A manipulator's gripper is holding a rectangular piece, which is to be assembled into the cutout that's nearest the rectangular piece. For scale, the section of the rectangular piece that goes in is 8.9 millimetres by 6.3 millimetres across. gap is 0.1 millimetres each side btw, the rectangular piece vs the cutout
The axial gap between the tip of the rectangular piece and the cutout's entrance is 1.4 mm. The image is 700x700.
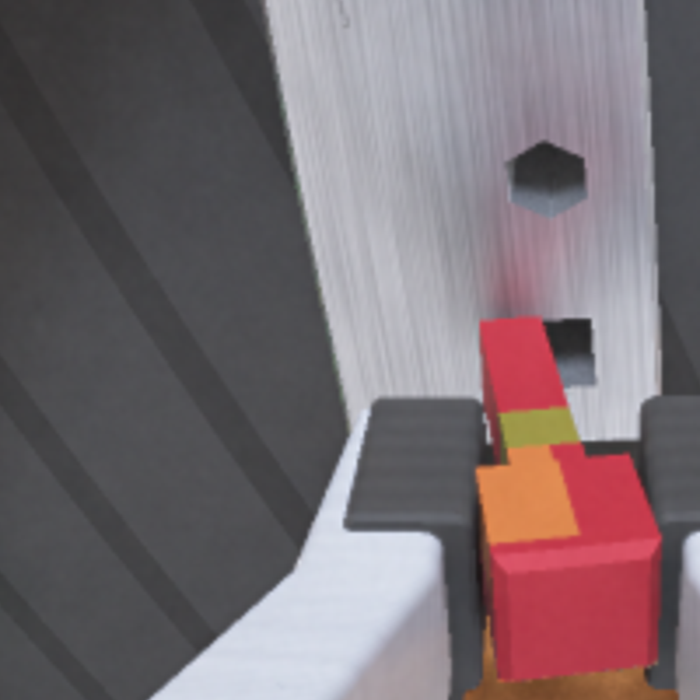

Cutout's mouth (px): (563, 354)
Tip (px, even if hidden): (510, 354)
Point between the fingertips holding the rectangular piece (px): (562, 482)
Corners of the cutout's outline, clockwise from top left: (528, 320), (591, 318), (596, 386), (535, 388)
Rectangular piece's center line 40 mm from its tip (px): (570, 584)
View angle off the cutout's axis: 37 deg
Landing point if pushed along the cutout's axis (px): (511, 346)
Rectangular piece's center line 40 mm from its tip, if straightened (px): (476, 651)
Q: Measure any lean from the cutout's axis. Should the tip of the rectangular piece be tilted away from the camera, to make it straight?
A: No
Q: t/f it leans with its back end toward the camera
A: true
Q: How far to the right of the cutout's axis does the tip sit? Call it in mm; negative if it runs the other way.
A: -6
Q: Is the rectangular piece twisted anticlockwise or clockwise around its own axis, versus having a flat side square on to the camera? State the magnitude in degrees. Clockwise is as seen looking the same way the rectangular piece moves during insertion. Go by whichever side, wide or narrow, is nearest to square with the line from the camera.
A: Clockwise, 11 deg
